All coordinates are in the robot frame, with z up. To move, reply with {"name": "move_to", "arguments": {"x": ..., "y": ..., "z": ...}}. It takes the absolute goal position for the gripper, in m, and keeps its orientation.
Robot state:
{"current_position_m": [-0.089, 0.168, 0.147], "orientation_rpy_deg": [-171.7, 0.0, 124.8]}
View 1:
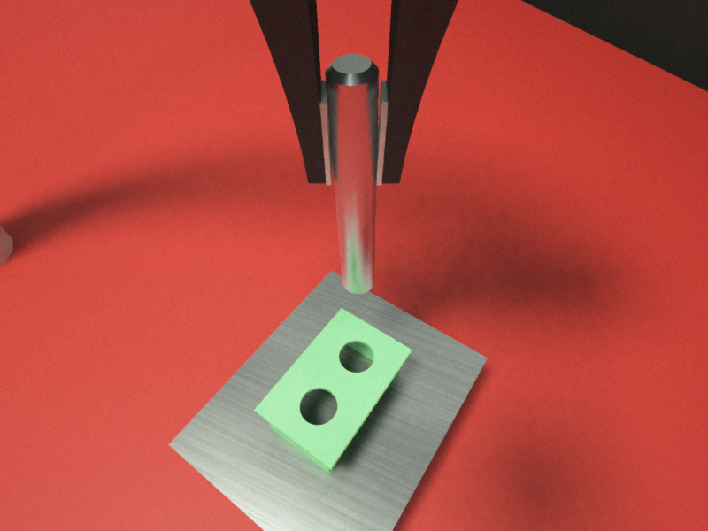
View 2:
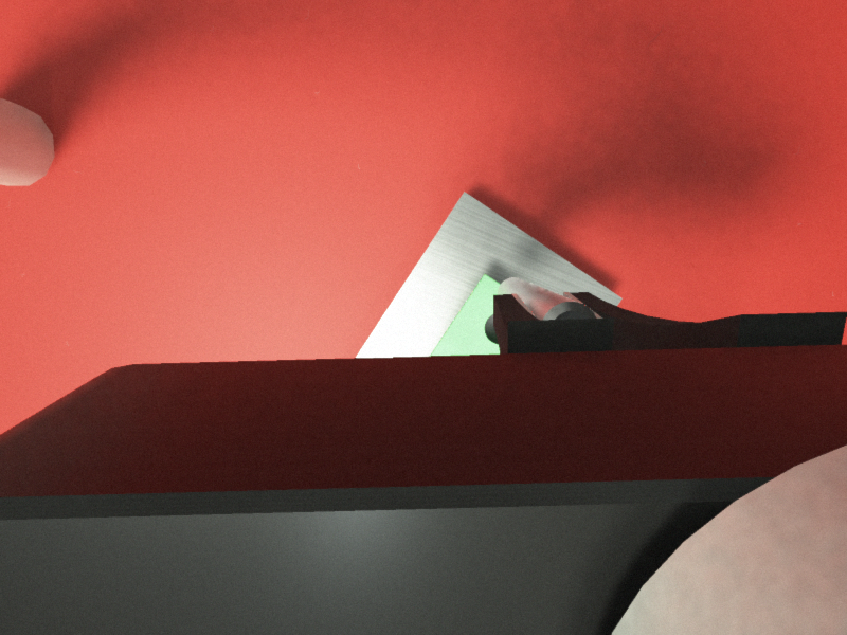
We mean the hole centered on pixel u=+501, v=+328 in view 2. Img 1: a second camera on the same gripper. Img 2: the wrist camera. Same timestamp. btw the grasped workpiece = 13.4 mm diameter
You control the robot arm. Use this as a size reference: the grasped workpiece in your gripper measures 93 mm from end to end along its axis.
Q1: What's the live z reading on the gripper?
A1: 0.147 m
